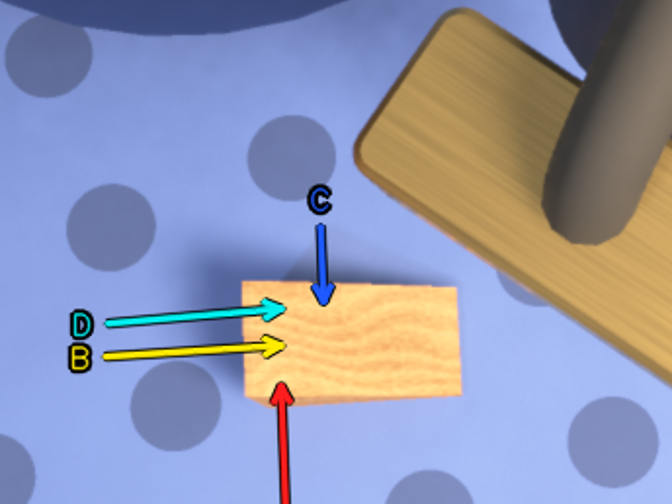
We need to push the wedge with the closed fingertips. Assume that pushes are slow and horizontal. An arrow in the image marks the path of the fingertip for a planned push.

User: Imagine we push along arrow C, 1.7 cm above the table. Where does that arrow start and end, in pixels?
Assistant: From [320, 226] to [323, 301]

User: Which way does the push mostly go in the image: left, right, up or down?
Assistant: down

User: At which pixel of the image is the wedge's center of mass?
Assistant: [330, 344]

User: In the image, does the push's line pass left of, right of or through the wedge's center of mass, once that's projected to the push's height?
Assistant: Through it

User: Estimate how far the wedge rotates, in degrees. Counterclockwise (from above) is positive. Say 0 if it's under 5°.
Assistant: 0
